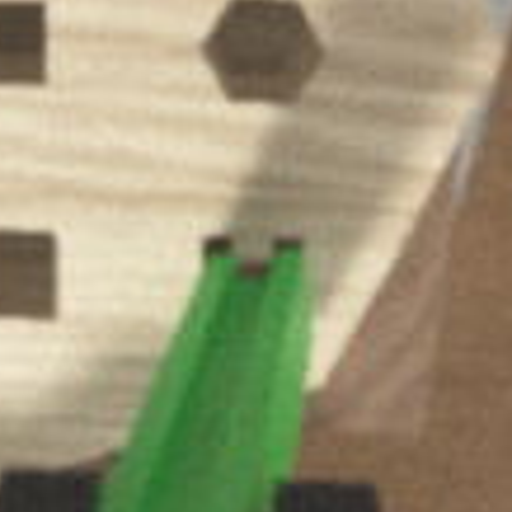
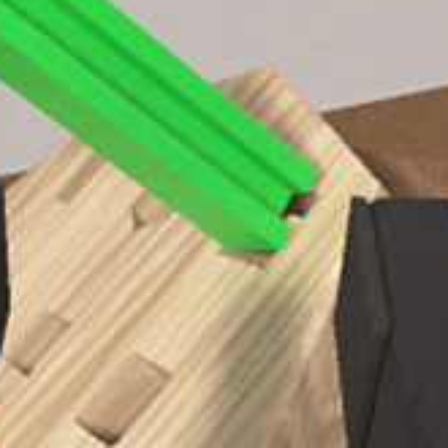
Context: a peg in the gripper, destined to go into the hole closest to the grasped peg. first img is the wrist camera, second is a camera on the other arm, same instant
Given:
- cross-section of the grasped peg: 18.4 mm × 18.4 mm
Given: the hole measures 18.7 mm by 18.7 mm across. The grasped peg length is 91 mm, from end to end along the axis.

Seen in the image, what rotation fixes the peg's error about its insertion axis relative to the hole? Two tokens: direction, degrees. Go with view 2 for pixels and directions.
clockwise 10

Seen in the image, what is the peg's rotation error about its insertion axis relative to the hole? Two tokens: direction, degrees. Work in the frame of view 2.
anticlockwise 10

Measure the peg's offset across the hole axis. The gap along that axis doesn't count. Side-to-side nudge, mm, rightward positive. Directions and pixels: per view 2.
-2.7 mm

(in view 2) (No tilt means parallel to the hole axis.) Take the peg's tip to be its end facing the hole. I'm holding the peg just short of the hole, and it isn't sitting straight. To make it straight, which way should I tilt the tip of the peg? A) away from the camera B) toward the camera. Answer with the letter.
B

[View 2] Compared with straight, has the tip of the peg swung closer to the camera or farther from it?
farther

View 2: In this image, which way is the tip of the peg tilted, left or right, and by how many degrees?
Right, 8 degrees

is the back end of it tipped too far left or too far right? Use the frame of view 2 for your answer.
left
